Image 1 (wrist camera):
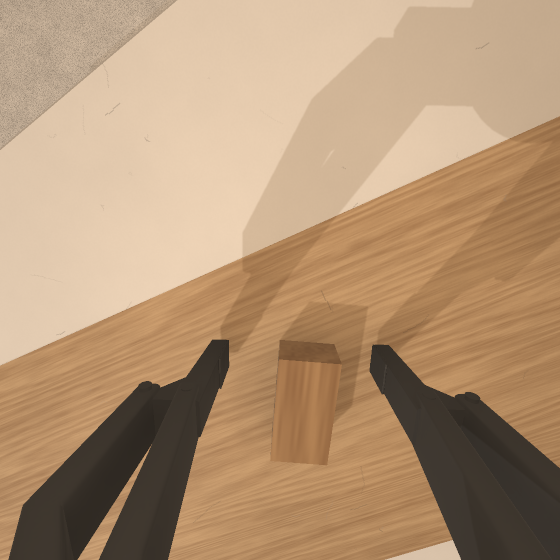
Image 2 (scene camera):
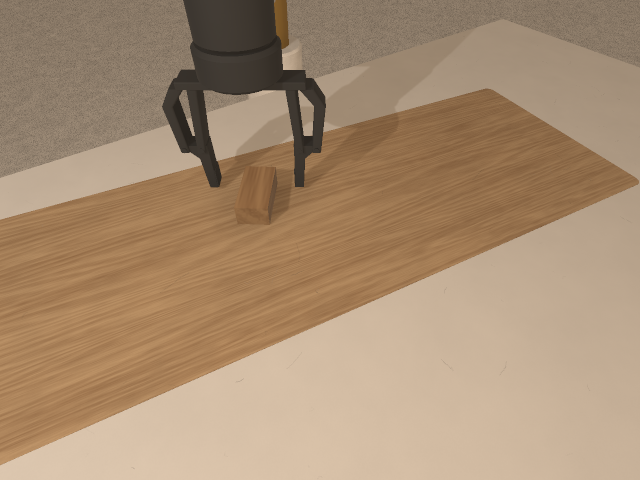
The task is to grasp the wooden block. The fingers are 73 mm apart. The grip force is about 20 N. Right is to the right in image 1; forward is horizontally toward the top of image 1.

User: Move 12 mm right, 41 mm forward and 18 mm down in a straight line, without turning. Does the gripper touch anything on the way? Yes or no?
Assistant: Yes
